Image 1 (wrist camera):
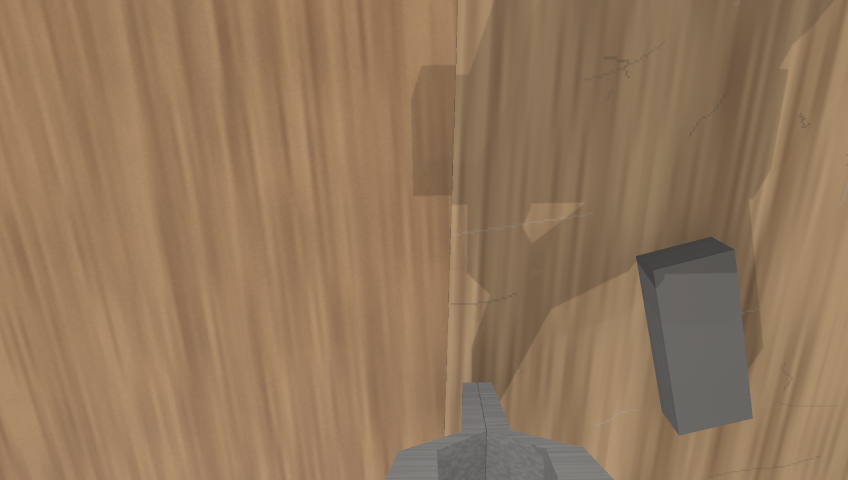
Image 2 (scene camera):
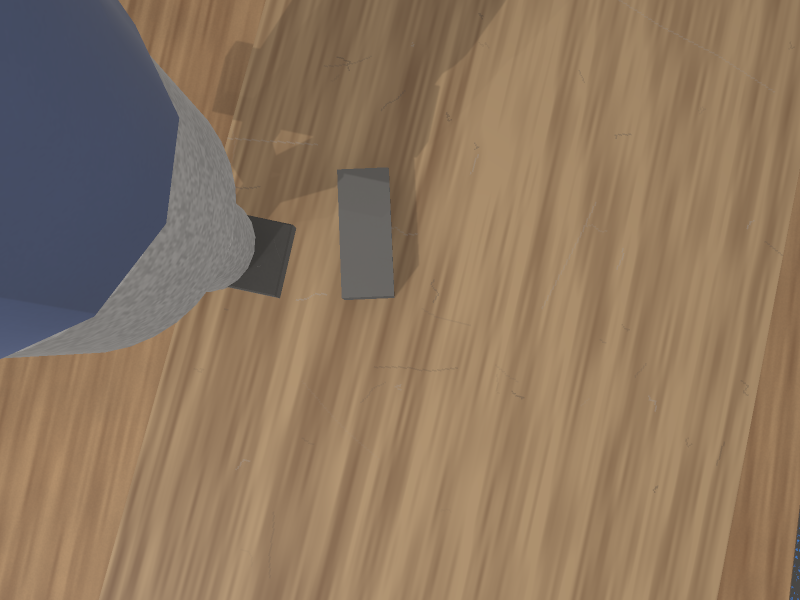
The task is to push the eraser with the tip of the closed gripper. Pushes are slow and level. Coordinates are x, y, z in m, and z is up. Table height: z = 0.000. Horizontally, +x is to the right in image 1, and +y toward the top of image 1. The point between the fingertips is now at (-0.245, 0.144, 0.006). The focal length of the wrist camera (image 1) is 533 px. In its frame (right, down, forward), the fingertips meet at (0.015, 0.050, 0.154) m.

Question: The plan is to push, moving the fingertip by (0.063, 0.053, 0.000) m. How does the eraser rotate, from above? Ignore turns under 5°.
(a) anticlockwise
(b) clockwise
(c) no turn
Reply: b
